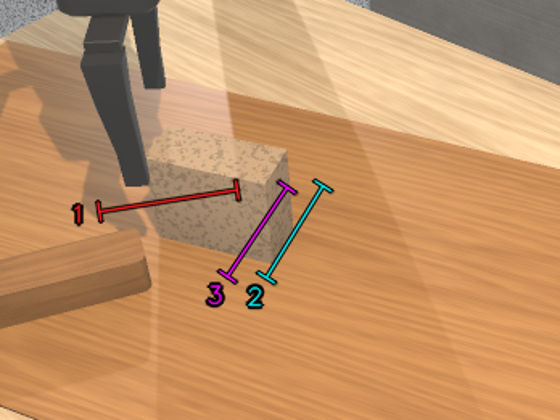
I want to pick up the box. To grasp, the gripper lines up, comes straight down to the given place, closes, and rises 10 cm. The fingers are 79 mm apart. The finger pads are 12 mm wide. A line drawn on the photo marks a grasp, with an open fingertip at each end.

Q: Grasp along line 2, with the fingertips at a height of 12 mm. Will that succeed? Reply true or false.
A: false
